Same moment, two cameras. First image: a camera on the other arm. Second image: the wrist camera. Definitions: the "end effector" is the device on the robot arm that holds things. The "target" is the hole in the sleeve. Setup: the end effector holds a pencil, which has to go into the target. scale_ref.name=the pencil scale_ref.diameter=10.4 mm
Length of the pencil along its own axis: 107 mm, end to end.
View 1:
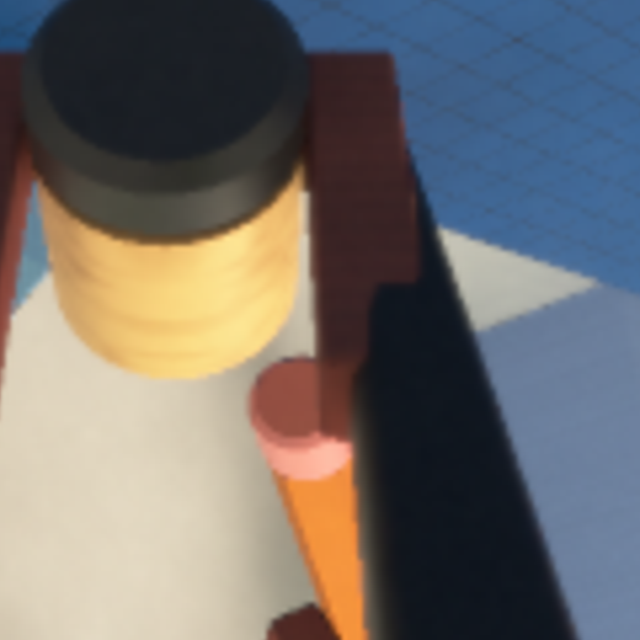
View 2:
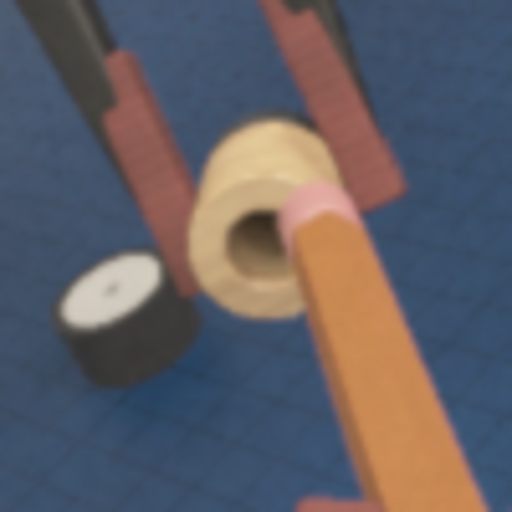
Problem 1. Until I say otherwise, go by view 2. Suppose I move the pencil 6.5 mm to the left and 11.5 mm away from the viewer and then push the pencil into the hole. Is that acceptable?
No. Tilt the pencil's tail end 9 degrees to the left, pivoting on its leading end. Then make that move, and guide it straight in.

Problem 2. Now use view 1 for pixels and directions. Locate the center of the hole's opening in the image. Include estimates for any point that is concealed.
[175, 272]

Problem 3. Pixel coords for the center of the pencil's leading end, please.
[297, 398]

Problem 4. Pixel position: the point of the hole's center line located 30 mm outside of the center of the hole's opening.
[184, 413]

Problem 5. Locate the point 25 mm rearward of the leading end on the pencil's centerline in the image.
[321, 482]

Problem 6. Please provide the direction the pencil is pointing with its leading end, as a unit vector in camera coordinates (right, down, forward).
[-0.10, -0.56, -0.82]

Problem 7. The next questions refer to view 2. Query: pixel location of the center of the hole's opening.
[266, 248]

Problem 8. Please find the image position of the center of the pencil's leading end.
[316, 215]

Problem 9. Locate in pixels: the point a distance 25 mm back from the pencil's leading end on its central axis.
[343, 290]

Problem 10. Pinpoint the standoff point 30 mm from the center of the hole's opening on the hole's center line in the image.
[254, 338]

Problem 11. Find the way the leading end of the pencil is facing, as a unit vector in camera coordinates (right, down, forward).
[-0.29, -0.49, 0.82]

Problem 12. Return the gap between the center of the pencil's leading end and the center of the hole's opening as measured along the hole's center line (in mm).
14.3 mm

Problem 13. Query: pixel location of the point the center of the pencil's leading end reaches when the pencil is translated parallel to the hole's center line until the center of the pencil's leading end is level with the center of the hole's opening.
[318, 178]

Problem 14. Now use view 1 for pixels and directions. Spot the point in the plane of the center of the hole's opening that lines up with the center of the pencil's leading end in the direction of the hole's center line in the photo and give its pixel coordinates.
[302, 329]
